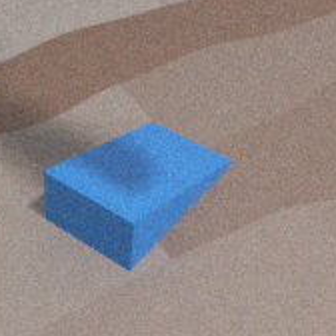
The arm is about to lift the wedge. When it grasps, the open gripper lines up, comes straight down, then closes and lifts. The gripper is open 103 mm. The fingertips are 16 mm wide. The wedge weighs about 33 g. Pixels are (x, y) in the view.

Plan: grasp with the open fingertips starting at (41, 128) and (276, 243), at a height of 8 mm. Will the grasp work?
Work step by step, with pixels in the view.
Way in: clear.
The fingers overlap it by 9 mm from their tips.
Width at the pads: 38 mm
Once gripped, the pads press on it head-on.
Weight: about 33 g
Center of mass: (129, 188), 8 mm horizontally from the middle of where it's gripped
The pads can hold that.
Answer: Yes
